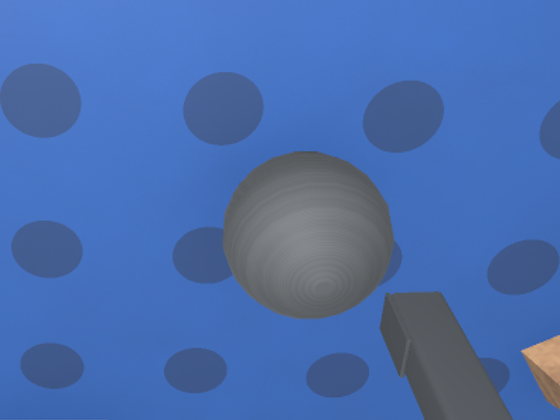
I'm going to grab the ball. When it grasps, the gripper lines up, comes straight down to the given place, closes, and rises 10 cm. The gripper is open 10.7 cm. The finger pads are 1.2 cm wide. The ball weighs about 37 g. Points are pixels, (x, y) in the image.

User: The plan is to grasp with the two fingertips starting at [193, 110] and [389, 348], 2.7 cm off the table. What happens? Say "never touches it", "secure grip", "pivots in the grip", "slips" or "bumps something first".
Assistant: secure grip
